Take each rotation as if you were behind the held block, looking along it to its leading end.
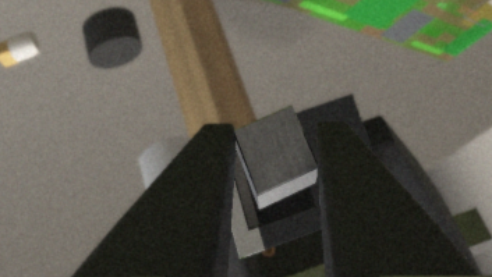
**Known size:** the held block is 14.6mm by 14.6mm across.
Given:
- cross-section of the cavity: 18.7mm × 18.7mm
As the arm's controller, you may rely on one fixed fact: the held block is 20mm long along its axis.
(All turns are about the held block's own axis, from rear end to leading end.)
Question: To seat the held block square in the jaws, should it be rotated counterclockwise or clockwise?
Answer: clockwise
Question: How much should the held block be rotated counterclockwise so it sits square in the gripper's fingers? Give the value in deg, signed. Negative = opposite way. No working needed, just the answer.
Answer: -23
